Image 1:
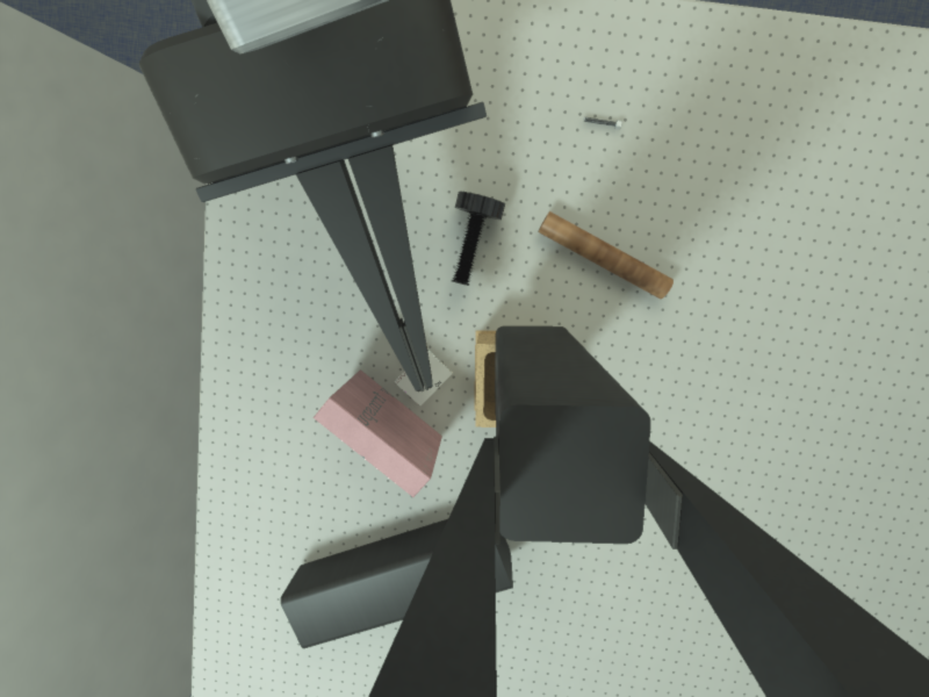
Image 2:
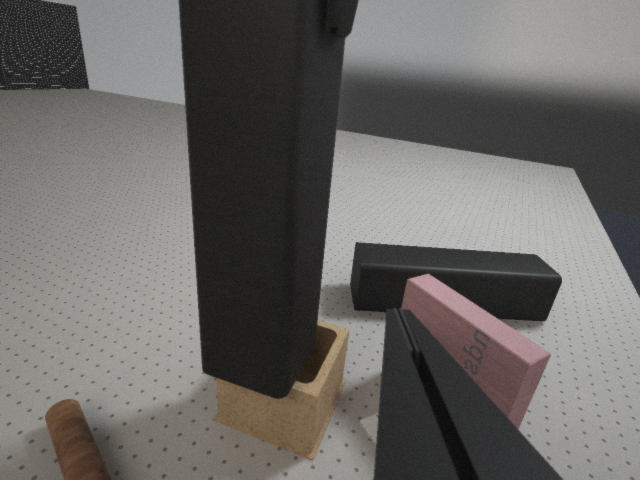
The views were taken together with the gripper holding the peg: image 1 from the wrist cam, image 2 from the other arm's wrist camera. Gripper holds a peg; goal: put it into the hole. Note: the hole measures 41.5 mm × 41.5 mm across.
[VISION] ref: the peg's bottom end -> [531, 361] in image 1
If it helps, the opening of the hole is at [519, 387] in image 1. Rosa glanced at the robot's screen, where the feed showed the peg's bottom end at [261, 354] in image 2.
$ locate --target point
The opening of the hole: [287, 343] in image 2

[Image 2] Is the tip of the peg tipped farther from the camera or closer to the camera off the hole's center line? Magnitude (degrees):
0°
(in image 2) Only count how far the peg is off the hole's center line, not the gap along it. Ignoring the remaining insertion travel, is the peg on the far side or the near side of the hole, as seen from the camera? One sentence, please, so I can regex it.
It is on the near side.
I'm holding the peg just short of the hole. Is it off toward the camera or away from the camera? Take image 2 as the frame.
It's off toward the camera.
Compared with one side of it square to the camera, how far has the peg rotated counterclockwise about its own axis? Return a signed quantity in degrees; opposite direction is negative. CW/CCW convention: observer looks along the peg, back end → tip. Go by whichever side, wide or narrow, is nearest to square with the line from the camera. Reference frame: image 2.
-26
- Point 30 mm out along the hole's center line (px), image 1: [522, 402]
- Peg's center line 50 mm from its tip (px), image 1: [539, 384]
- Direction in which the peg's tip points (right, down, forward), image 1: [0.05, -0.19, 0.98]
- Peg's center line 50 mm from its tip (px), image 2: [264, 260]
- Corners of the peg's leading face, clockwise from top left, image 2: [244, 318], [317, 340], [284, 401], [197, 371]
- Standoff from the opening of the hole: 4.0 mm
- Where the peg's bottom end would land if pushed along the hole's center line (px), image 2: [261, 361]
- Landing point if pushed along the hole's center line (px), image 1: [530, 360]
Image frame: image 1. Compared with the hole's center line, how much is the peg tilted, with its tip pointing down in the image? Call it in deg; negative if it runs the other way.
0
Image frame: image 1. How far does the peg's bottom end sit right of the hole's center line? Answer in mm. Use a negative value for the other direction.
+6.2
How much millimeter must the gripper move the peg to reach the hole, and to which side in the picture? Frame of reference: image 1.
6.2 mm to the left
